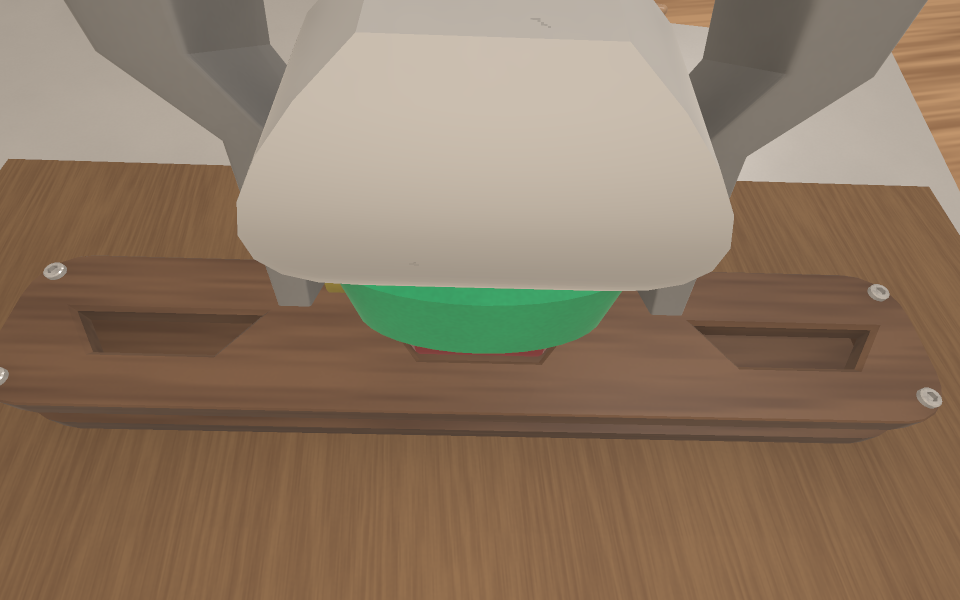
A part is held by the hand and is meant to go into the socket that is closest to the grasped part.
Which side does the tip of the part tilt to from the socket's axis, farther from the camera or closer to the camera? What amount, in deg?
0 degrees
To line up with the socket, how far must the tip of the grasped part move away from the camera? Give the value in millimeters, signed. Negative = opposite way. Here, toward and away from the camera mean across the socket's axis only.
4.4
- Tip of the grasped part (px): [479, 339]
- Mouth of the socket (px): [479, 338]
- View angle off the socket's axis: 26 degrees
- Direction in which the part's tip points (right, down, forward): [-0.03, 0.50, 0.87]
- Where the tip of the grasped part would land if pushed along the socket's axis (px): [478, 356]
